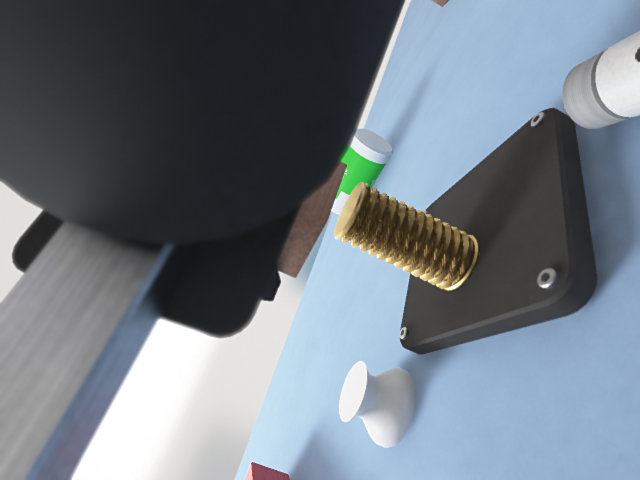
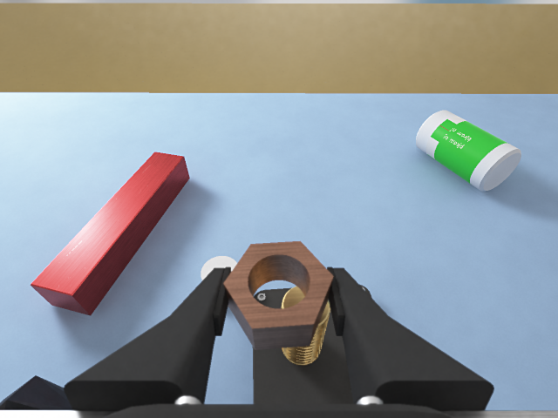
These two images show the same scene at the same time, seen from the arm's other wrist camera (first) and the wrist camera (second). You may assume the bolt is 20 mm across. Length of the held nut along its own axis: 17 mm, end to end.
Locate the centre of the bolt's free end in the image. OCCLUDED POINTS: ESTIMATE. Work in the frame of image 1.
(347, 209)
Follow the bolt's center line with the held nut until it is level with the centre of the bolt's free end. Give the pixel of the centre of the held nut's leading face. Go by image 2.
(279, 314)
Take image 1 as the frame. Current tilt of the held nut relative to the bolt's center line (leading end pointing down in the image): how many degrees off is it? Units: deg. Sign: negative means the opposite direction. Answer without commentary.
0.0
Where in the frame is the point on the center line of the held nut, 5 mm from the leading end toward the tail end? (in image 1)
(300, 214)
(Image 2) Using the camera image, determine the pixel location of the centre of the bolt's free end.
(305, 304)
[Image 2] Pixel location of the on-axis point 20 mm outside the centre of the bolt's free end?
(309, 277)
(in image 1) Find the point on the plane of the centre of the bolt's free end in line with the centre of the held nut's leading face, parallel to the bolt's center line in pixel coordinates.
(342, 233)
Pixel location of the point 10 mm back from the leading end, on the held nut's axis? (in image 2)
(279, 290)
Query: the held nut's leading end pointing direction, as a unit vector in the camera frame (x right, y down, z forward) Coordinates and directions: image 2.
[0.00, 0.71, 0.71]
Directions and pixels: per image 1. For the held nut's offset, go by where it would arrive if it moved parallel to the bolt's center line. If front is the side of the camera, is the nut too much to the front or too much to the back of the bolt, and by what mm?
Too much to the front, 9.2 mm.
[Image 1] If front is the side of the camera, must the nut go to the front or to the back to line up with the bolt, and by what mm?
To the back, 9.2 mm.
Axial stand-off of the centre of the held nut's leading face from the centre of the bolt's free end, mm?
8.0 mm
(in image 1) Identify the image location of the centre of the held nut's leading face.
(316, 221)
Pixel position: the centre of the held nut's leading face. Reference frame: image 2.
(279, 304)
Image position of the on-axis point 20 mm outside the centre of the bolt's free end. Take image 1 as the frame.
(288, 181)
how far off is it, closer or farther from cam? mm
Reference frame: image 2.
closer, 5.0 mm
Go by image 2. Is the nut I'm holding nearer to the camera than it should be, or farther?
It's nearer than it should be.
